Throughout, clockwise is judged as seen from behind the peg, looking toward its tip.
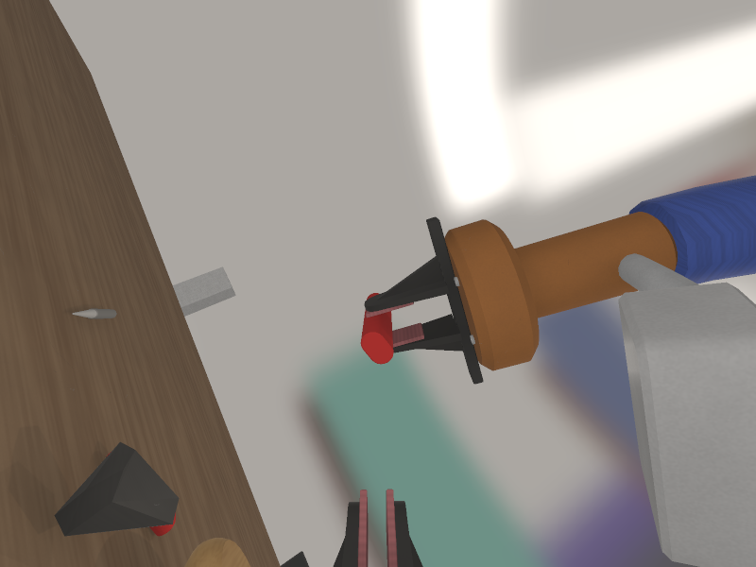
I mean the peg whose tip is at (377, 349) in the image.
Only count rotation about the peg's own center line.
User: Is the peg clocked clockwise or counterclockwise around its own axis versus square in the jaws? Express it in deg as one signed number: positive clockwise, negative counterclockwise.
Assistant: 19
